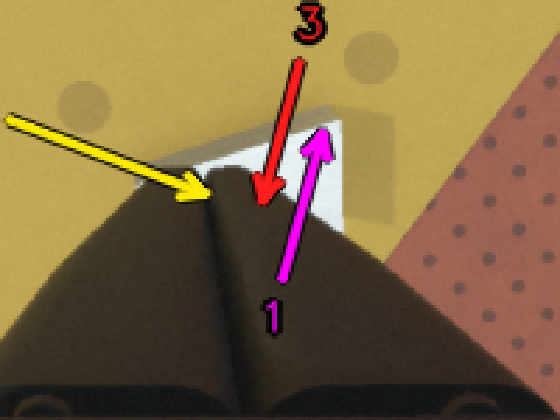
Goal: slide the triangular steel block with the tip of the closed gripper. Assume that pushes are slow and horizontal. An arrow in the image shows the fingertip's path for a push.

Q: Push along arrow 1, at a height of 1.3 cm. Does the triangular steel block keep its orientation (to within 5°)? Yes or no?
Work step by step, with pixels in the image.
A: The push goes from (282, 278) to (322, 133).
In the image, it goes mostly up.
The center of mass is at (267, 170). Projected to the push's height, it's at (269, 174).
The push's line passes right of the center of mass.
Pushing up, right of the center of mass, turns it counterclockwise.
Answer: No
